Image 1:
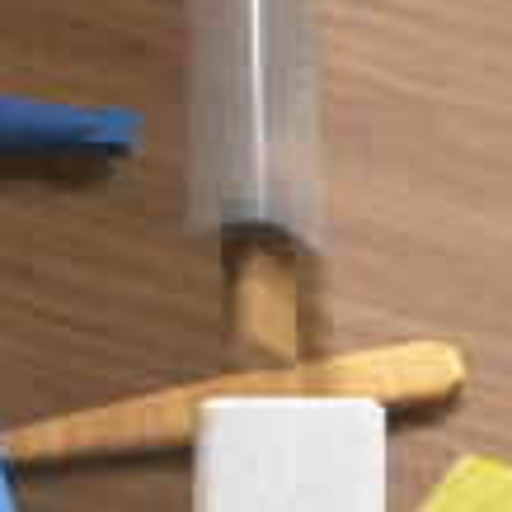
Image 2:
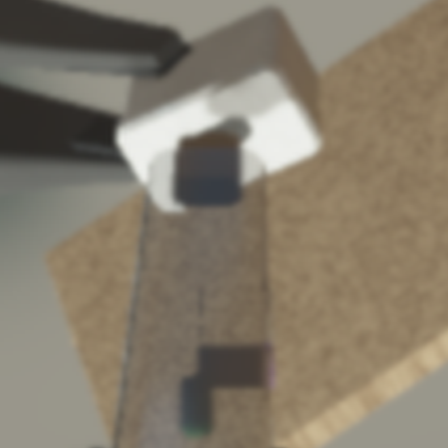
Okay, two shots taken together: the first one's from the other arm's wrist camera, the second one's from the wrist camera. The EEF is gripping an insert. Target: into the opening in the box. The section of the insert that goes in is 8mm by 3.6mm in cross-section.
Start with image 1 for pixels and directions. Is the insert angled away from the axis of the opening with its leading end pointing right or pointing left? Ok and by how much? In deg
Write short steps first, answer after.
Leading end at (261, 359)
20 mm back along its center line: (254, 121)
If it were straight, that would be at (268, 114)
The difference has a component of 14.0 px left
At about 12.09 px/mm, that's 14.0 / 12.09 = 1.2 mm
Its back end leans asin(1.2 / 20) = 3° that way, so its leading end points right
Answer: right, 3°

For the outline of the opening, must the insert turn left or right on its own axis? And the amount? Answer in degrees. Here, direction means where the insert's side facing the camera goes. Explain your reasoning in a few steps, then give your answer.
Across its leading end, its midline runs from (241, 363) to (281, 354)
Matched to the opening, that would run from (238, 360) to (284, 357)
So it's rolled about 27° left
Answer: right, 27°

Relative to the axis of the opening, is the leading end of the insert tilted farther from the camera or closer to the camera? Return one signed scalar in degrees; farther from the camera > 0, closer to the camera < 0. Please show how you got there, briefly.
Leading end at (261, 359)
20 mm back along its center line: (254, 121)
If it were straight, that would be at (268, 114)
The difference has a component of 6.6 px farther from the camera
At about 4.55 px/mm, that's 6.6 / 4.55 = 1.5 mm
Its back end leans asin(1.5 / 20) = 4° that way, so its leading end points closer to the camera
Answer: -4

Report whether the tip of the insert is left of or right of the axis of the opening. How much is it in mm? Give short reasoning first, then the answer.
Leading end at (261, 359), opening at (289, 432)
Gap along the axis ≈ 5.5 mm
Pushed straight in, it lands at (259, 432)
Its miss has a component of 30.7 px left
Scale that way ≈ 13.24 px/mm
Offset = 30.7 / 13.24 = 2.3 mm
Answer: left, 2.3 mm
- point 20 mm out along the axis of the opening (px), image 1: (295, 177)
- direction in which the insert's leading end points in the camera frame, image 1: [0.06, 0.83, -0.55]
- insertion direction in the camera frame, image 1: [0.00, 0.87, -0.49]
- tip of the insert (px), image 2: (209, 145)
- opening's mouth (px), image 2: (220, 137)
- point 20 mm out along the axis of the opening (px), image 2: (211, 231)
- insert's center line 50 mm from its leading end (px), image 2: (195, 398)
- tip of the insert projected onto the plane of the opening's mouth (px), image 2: (211, 121)

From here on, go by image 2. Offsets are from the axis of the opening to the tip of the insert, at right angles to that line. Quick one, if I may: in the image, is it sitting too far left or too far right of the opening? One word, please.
left

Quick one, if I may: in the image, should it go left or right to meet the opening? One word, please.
right
